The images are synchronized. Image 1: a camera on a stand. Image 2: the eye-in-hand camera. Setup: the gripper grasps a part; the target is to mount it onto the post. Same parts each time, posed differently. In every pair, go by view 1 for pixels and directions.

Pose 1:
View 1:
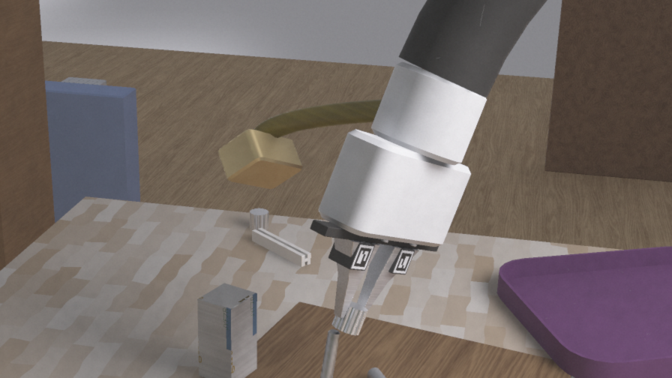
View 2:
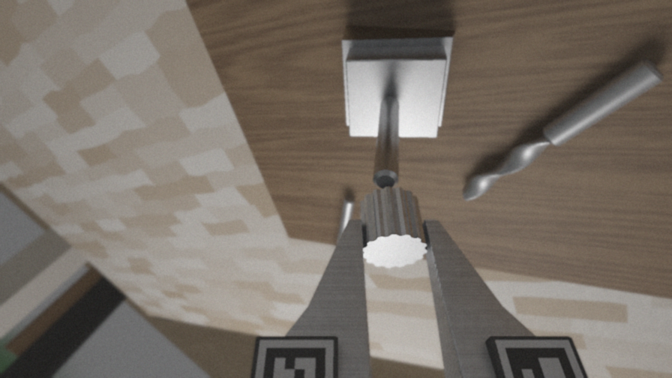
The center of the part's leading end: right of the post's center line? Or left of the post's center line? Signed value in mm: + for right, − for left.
6

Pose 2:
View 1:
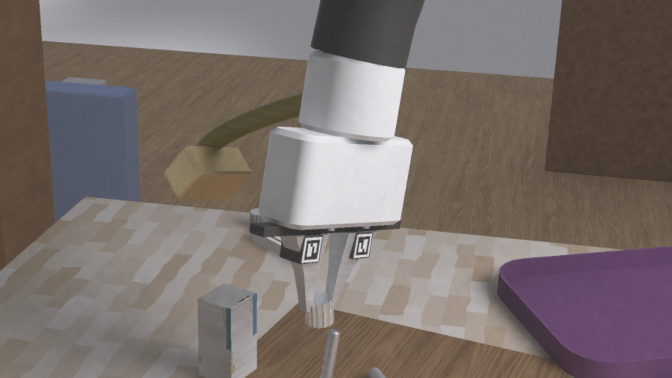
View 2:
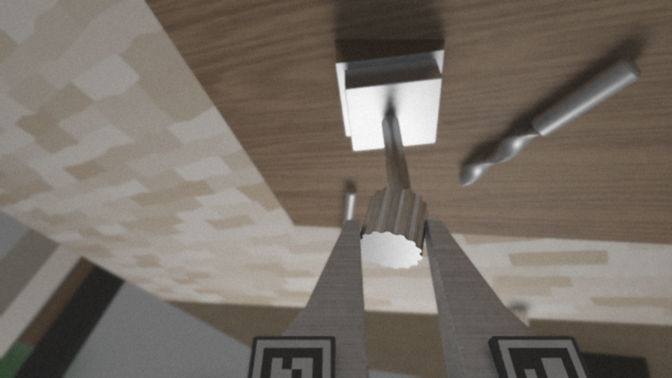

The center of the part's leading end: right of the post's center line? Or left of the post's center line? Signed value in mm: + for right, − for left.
-10

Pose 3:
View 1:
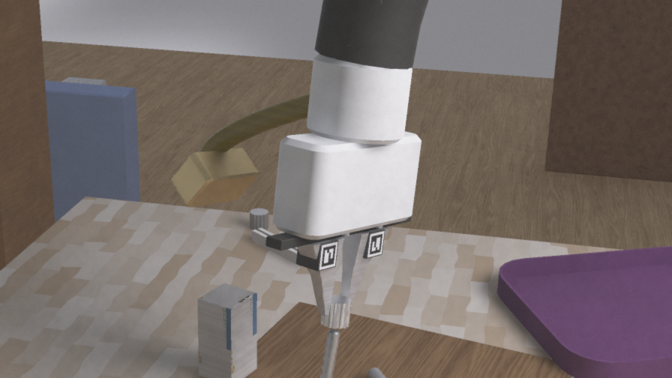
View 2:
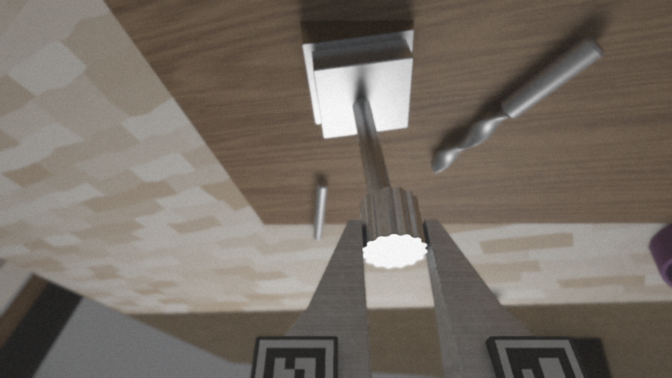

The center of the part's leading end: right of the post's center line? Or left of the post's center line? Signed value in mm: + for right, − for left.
-1
